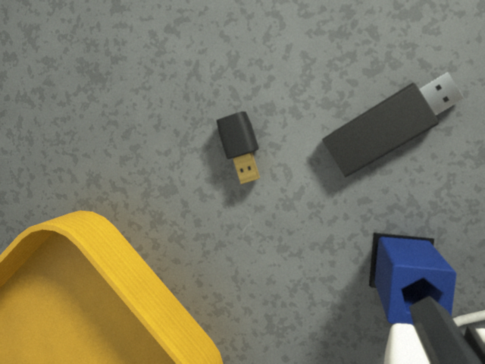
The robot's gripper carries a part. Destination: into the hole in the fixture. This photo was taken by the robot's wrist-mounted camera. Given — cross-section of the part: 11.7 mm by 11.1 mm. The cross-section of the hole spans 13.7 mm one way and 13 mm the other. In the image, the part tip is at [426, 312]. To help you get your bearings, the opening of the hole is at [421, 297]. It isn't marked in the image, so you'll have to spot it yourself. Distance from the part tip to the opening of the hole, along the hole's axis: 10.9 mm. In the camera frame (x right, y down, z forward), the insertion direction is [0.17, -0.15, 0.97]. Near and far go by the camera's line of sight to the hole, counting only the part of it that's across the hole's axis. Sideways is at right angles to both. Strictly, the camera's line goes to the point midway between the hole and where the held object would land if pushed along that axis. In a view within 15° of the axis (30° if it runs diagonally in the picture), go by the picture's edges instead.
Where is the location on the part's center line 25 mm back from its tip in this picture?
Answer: [450, 356]
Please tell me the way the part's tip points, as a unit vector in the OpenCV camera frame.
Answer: [0.17, -0.15, 0.97]
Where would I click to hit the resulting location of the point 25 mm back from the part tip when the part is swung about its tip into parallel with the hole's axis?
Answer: [450, 356]
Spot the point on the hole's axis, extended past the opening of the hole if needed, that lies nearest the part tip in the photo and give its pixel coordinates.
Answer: [429, 312]
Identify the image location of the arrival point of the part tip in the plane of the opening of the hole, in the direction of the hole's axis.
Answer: [418, 298]
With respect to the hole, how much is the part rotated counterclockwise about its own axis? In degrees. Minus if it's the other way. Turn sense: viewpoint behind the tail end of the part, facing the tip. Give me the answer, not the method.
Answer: 0
